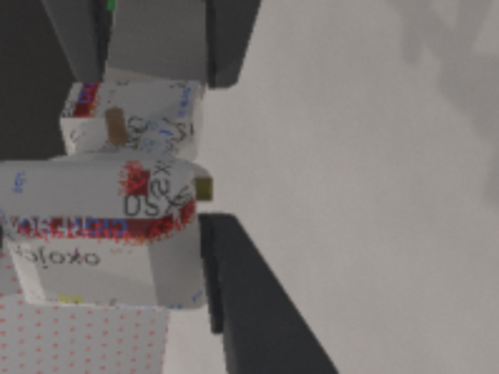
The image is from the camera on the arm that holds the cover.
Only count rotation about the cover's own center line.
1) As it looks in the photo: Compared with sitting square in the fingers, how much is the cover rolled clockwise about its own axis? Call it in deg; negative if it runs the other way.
-9
